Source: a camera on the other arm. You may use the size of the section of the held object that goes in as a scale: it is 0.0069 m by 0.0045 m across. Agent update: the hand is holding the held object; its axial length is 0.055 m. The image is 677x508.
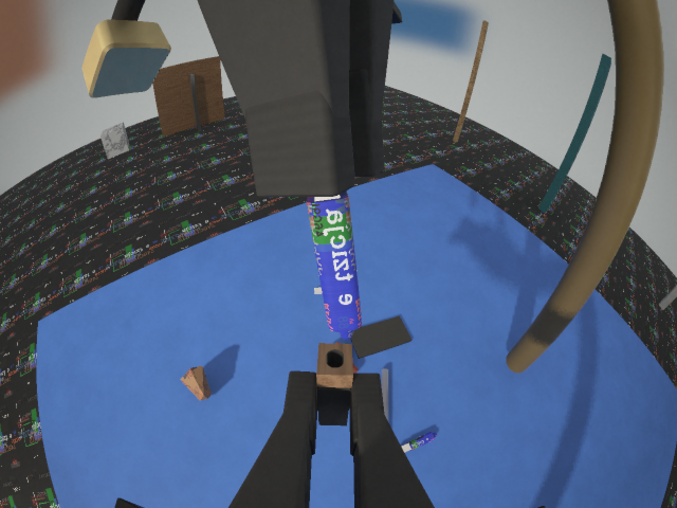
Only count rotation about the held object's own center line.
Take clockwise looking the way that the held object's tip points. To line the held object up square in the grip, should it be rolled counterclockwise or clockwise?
clockwise

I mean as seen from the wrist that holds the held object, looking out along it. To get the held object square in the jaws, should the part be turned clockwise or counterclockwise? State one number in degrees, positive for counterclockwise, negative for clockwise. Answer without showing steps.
-28

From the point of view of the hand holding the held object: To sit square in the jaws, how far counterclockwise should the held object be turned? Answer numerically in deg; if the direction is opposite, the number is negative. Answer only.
-28

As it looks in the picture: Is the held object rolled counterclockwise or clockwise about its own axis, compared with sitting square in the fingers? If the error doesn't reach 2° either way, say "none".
counterclockwise

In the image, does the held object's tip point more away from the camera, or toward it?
away
